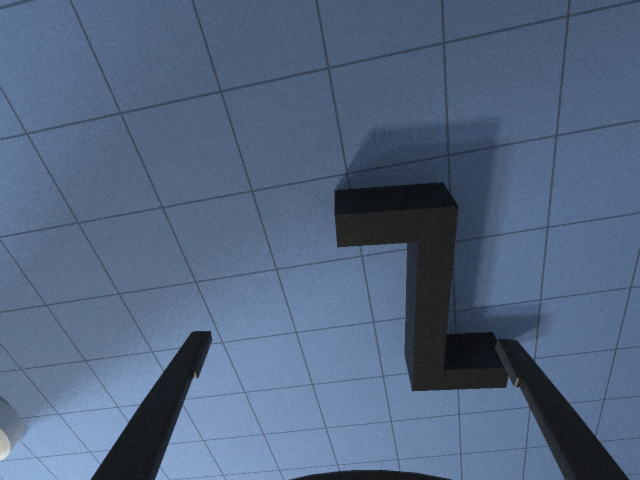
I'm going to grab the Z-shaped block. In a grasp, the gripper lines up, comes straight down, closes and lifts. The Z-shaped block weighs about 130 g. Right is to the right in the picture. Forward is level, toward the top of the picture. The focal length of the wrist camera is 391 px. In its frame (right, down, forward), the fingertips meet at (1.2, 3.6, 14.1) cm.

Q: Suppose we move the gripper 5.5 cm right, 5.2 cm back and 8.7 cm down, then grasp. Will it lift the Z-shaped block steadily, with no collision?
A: Yes.
